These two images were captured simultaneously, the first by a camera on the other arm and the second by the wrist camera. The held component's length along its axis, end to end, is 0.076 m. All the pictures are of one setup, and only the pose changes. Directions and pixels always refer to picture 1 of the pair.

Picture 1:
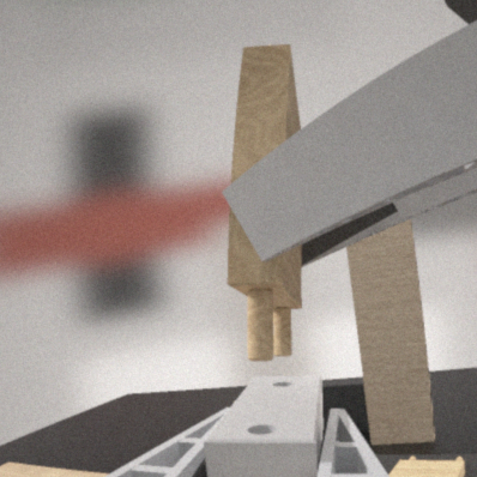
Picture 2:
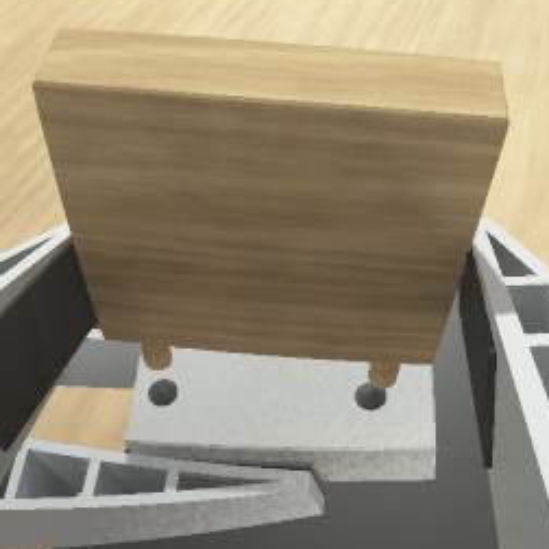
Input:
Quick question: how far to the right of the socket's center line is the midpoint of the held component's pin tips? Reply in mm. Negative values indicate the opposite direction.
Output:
0
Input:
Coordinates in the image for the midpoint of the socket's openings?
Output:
(274, 402)

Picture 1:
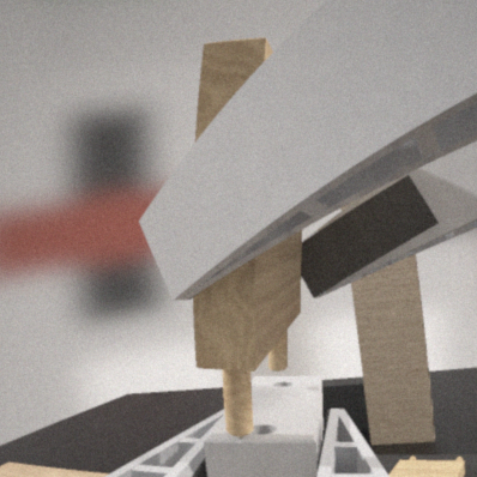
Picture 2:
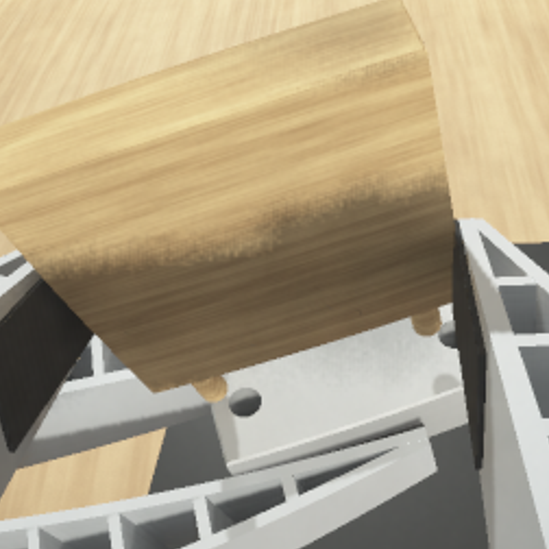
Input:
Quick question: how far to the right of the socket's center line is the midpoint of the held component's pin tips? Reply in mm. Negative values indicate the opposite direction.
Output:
-3
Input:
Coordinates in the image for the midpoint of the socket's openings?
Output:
(274, 402)

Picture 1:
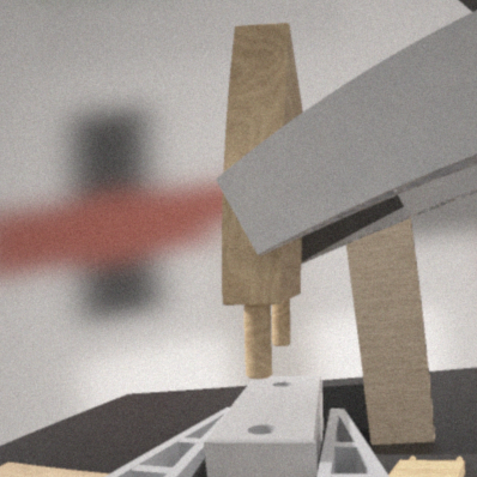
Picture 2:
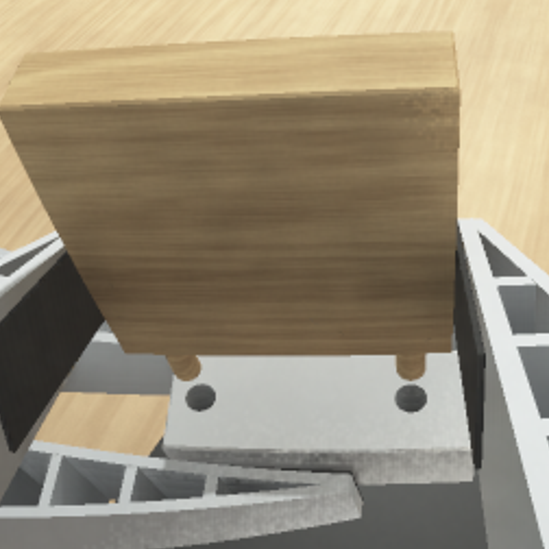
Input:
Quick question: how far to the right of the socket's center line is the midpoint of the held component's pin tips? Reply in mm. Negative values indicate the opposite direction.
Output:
0
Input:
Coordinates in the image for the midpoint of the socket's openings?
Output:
(274, 402)
